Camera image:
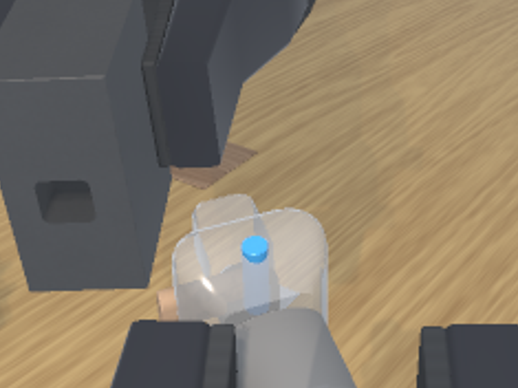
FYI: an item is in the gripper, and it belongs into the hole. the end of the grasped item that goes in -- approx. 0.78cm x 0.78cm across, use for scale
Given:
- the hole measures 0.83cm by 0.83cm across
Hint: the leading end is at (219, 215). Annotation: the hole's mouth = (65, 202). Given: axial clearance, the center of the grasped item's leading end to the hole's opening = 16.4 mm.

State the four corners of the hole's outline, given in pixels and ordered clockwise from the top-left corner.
(32, 181), (88, 179), (97, 222), (43, 224)
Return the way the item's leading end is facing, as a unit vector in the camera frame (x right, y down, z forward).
[-0.36, -0.44, 0.83]
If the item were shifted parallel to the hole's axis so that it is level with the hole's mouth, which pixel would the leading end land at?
(231, 135)
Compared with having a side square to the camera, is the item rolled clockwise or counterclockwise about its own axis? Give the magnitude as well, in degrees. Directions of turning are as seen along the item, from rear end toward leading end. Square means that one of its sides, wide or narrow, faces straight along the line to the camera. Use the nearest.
clockwise, 14°
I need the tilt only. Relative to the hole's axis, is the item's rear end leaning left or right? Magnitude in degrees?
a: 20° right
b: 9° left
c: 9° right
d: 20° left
a
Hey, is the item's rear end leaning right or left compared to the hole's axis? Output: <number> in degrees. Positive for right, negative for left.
20
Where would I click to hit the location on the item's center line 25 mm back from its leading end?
(282, 366)
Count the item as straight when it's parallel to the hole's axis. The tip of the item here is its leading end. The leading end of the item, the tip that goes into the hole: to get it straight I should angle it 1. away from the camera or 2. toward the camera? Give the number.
2
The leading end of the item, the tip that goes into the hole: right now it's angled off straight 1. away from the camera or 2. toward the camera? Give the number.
1
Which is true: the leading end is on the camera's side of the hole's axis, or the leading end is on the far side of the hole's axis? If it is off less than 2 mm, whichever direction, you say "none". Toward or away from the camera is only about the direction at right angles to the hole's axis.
camera's side
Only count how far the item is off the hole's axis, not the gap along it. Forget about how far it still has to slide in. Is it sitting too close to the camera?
Yes
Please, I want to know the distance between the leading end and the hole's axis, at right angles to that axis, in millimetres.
28.4 mm
